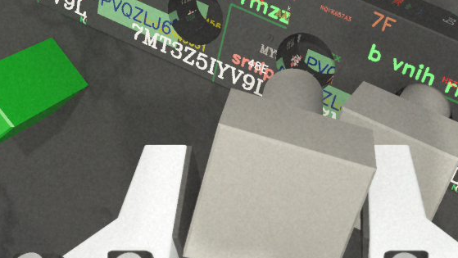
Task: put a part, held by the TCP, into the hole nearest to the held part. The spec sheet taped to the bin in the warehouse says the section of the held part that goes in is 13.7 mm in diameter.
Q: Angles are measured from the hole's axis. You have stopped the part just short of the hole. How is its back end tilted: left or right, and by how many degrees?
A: Right, 19°
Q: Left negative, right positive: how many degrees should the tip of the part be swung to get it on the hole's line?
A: 19°
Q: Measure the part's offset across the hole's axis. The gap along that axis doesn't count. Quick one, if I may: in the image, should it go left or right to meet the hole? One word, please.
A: left
